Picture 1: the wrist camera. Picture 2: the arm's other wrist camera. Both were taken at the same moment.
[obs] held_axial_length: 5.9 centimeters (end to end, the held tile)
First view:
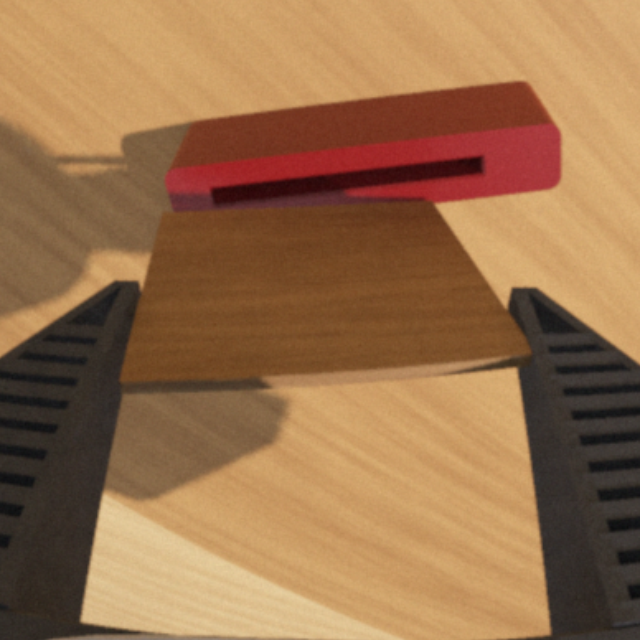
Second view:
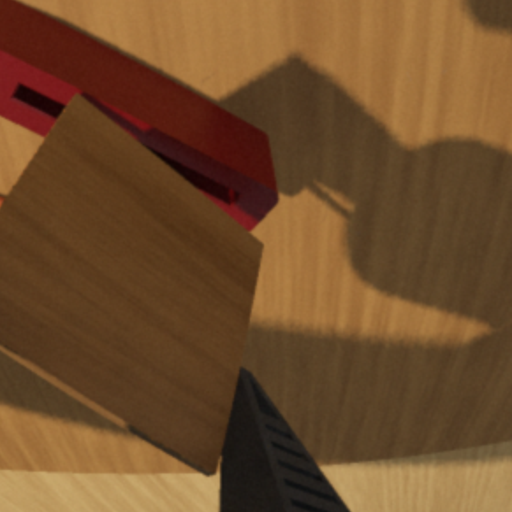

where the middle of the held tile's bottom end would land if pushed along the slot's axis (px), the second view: (173, 159)
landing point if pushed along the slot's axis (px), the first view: (300, 198)
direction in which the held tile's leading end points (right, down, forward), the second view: [0.28, -0.63, 0.72]
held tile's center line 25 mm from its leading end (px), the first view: (309, 265)
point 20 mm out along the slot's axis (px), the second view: (122, 204)
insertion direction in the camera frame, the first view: [0.01, -0.45, 0.89]
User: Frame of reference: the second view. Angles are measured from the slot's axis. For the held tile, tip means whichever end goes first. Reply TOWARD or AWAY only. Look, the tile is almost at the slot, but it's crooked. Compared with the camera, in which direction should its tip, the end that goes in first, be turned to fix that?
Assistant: AWAY
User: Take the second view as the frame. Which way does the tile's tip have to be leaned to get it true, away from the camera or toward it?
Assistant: Away
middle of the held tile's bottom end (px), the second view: (173, 173)
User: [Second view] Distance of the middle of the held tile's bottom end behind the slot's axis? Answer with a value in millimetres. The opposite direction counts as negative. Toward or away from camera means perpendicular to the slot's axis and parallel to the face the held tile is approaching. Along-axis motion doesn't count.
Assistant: 2
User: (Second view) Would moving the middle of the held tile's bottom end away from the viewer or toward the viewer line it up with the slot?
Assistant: toward
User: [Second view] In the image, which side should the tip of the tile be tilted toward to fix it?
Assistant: Left
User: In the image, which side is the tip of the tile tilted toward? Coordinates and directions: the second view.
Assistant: Right
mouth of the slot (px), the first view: (345, 182)
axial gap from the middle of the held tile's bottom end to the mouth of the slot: 5 mm
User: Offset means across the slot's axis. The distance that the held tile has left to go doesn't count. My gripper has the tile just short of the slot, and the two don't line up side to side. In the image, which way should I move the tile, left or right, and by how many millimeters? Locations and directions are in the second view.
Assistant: Left, 10 mm
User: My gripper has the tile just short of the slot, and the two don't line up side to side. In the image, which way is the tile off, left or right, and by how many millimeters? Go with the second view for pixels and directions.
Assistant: Right, 10 mm
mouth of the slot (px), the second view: (130, 148)
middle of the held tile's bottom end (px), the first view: (298, 211)
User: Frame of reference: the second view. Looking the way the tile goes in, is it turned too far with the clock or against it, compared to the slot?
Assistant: With it
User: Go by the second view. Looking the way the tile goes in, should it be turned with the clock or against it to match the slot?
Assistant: Against it
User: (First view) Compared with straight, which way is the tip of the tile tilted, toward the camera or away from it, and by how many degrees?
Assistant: Away from the camera, 9°
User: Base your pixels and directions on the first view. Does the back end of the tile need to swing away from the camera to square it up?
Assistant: Yes
